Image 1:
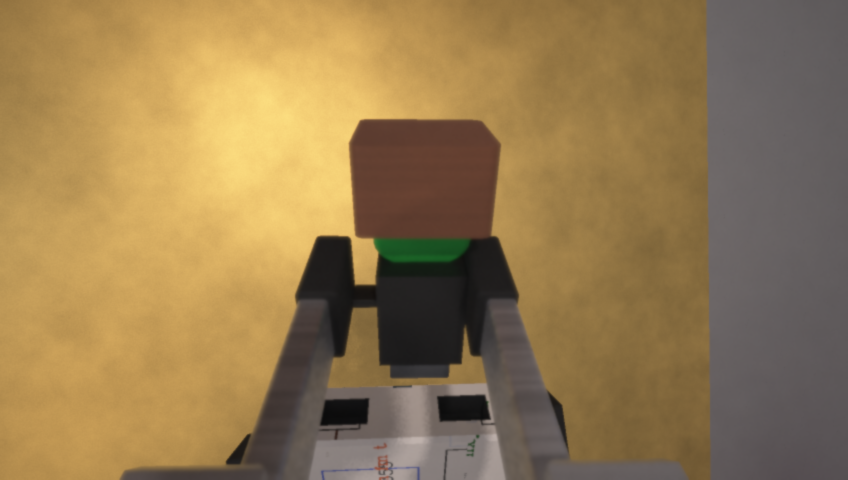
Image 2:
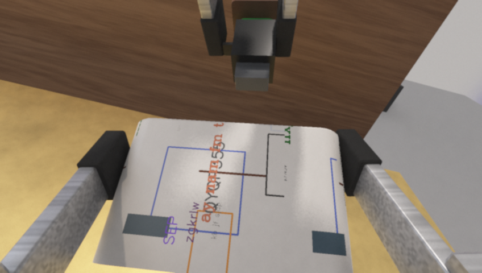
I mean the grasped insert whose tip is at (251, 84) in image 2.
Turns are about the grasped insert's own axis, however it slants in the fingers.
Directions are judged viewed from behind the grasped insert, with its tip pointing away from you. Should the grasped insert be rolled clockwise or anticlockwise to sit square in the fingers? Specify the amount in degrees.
Clockwise, 0.4°
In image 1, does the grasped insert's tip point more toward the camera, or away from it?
Away
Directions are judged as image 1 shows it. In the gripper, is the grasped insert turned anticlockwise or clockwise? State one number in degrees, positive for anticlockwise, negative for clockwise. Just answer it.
0.4
